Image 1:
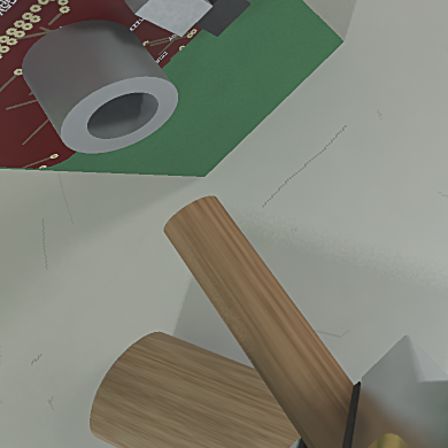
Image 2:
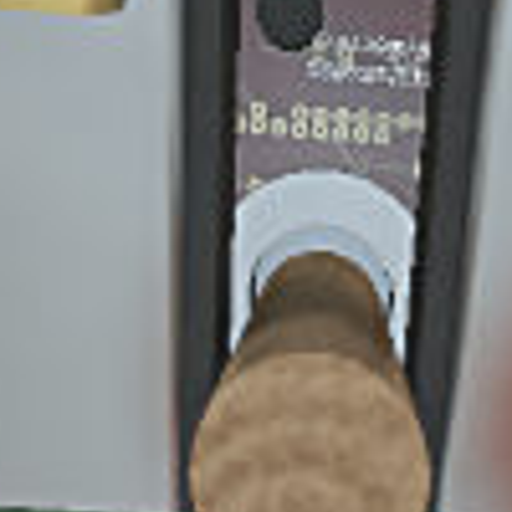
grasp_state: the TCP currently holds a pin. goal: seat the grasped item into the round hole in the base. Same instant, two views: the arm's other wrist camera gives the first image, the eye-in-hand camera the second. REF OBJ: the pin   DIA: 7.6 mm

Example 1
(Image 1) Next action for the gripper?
It's lined up and straight, so slide it straight in.
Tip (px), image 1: [191, 214]
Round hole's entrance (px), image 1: [124, 116]
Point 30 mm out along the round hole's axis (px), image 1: [234, 274]
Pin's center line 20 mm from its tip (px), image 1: [276, 336]
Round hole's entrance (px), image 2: [320, 301]
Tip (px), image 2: [319, 319]
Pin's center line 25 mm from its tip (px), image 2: [316, 366]
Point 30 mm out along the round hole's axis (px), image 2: [317, 340]
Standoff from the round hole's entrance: 19.6 mm
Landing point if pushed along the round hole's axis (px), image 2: [321, 297]
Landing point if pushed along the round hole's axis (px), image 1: [123, 115]
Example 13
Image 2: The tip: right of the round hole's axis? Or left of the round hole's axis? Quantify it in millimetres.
0.0 mm
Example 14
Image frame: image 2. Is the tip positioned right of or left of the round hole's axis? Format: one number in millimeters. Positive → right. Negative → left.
0.0
